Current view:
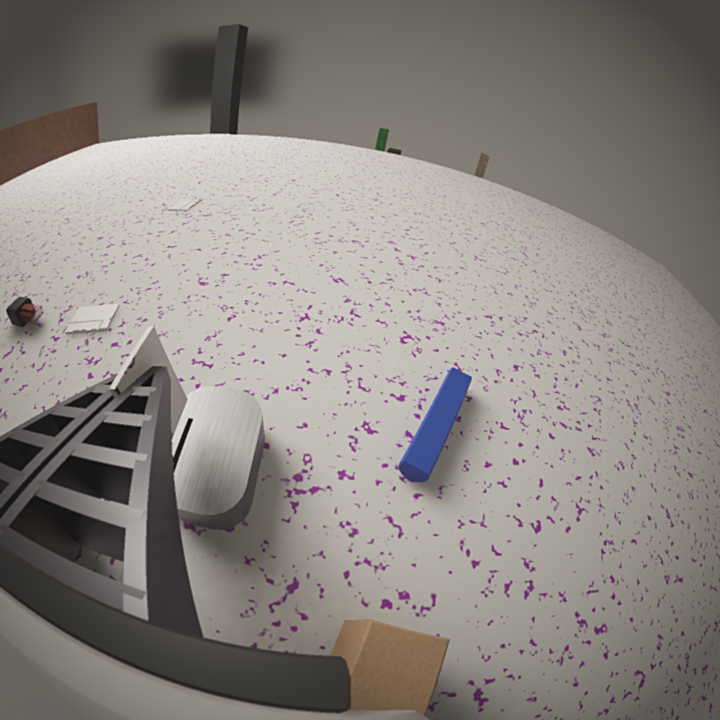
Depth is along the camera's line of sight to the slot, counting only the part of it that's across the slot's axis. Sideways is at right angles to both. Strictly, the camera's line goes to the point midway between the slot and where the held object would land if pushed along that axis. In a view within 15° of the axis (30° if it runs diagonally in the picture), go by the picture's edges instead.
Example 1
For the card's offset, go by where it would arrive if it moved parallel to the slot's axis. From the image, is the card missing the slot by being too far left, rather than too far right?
No
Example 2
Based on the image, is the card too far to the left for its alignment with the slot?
No
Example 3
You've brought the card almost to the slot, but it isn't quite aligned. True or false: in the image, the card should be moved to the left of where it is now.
True
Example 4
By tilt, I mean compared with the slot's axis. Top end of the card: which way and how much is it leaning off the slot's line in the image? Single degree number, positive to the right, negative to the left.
-5.5°
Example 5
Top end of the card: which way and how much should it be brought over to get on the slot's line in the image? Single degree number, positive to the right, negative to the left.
5.5°
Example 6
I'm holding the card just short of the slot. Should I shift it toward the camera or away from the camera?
I should shift it toward the camera.
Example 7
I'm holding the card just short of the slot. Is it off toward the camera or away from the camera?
It's off away from the camera.
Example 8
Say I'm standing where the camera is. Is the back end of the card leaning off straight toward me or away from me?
Away
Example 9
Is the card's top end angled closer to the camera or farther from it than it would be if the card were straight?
It's angled farther from the camera.
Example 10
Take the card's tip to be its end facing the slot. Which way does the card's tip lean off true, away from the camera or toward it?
Toward
